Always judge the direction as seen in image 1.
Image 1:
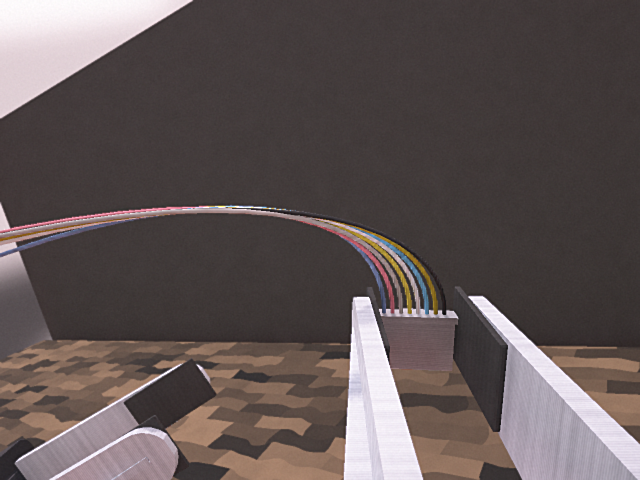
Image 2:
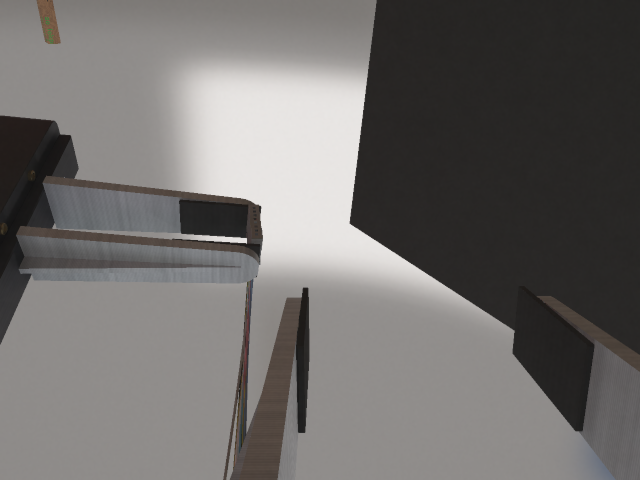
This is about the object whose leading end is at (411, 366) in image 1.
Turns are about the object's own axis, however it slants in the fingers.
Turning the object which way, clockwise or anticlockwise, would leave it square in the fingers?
Anticlockwise
